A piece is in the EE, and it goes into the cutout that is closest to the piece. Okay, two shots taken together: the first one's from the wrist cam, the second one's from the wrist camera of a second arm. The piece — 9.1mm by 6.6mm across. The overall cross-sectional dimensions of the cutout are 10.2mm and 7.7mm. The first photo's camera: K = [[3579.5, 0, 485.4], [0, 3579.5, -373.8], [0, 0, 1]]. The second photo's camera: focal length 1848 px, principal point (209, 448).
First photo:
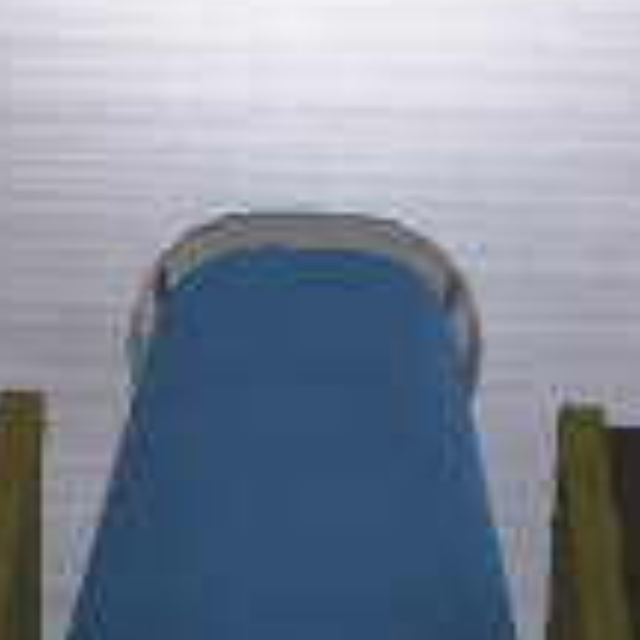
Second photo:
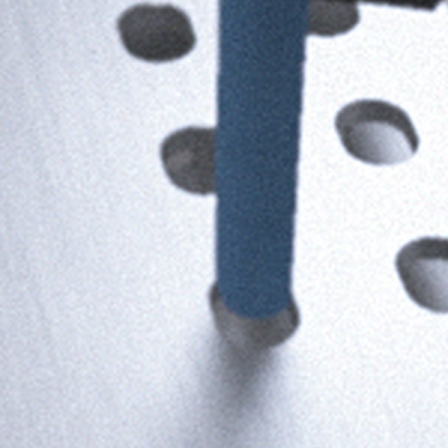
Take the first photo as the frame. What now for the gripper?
It's lined up and straight, so guide it straight in.
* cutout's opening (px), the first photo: (304, 348)
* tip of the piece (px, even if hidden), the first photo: (303, 356)
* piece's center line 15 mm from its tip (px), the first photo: (299, 466)
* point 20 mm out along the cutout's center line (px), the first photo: (299, 496)
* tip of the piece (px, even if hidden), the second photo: (252, 288)
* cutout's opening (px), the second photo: (254, 306)
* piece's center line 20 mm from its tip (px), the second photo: (258, 120)
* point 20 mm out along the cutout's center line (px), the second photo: (260, 142)
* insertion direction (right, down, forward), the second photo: [-0.01, 0.63, 0.77]
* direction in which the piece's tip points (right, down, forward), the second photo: [-0.01, 0.63, 0.78]
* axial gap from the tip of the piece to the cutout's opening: 3 mm
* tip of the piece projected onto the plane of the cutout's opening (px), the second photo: (252, 307)
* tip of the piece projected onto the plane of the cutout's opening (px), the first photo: (304, 341)
